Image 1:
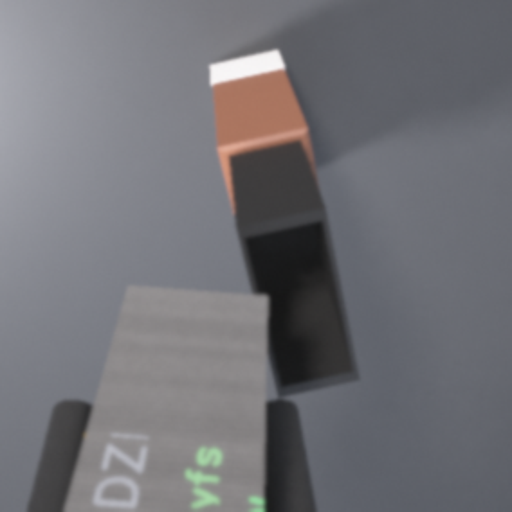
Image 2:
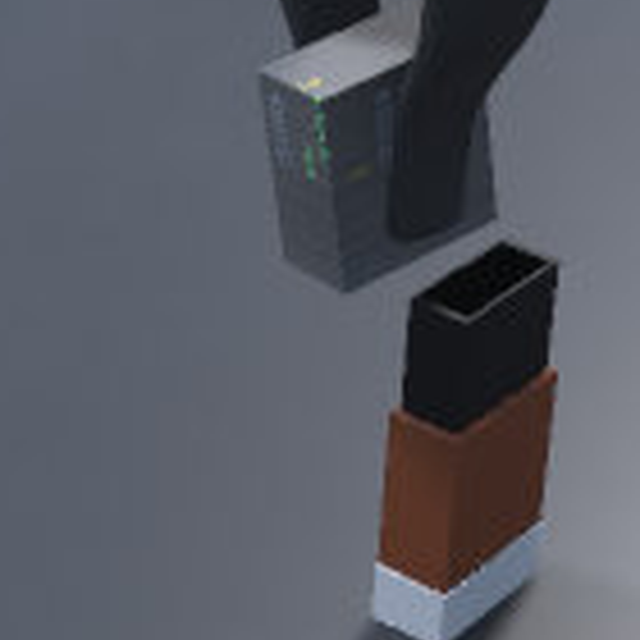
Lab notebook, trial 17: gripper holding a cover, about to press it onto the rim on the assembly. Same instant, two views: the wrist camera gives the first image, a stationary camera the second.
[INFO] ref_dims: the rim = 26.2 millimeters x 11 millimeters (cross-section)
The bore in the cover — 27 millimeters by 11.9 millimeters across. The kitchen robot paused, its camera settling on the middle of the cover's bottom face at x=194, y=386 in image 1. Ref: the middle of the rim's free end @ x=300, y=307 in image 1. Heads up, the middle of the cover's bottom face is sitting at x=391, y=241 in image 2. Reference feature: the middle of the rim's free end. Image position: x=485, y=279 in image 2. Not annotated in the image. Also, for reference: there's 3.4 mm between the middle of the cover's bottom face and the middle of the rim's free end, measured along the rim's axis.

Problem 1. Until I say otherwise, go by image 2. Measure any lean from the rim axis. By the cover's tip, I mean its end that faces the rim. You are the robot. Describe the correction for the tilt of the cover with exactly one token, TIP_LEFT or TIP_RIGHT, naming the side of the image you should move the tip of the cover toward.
TIP_LEFT
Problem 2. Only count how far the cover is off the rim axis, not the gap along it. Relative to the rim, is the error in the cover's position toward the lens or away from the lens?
Away from the lens
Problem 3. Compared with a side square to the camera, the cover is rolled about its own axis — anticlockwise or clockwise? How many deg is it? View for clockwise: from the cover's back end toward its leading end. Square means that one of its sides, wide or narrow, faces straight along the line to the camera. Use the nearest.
anticlockwise, 35 deg
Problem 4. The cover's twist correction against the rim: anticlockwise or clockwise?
The twist correction is anticlockwise.
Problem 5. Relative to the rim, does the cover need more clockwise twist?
No.
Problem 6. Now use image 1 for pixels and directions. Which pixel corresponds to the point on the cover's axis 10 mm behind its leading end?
x=184, y=460
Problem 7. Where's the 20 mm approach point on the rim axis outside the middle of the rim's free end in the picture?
x=329, y=433
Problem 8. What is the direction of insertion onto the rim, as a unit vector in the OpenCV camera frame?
[-0.06, -0.31, 0.95]
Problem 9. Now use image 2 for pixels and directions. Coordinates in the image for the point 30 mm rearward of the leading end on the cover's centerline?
x=371, y=73
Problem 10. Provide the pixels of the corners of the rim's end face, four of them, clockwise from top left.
x=409, y=299, x=503, y=236, x=559, y=259, x=466, y=323
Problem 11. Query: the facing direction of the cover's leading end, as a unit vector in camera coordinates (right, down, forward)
[0.13, 0.81, 0.58]
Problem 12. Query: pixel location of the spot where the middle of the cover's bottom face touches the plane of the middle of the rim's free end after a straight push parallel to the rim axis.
x=390, y=259
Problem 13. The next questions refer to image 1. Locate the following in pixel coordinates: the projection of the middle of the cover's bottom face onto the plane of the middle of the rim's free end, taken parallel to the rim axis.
x=194, y=366
